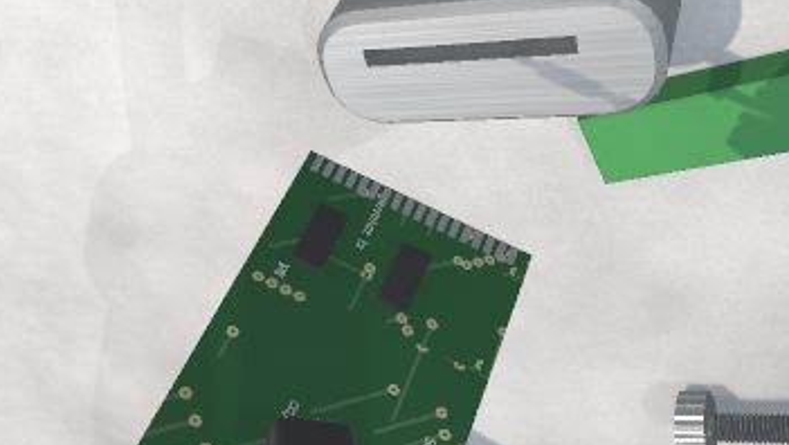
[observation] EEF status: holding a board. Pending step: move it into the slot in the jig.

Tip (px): (419, 204)
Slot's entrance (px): (465, 51)
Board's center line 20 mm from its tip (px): (377, 294)
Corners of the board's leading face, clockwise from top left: (311, 149), (532, 254), (528, 260), (309, 156)
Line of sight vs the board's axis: 47 degrees
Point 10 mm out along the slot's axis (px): (452, 83)
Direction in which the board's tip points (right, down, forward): [0.38, -0.71, 0.60]
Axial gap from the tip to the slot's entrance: 43 mm
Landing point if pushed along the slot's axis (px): (482, 50)
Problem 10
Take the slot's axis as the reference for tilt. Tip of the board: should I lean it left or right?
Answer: Left.
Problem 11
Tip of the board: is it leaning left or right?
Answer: Right.
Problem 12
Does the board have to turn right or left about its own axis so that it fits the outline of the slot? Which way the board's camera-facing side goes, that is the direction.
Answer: Left
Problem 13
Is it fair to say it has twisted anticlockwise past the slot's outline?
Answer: No
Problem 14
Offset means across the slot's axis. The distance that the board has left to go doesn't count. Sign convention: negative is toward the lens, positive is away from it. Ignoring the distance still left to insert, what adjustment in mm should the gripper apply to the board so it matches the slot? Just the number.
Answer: 2
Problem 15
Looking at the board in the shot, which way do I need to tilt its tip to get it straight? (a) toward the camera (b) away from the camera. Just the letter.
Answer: b
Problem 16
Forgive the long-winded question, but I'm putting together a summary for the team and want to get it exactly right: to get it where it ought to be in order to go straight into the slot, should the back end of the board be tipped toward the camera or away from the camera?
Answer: Toward
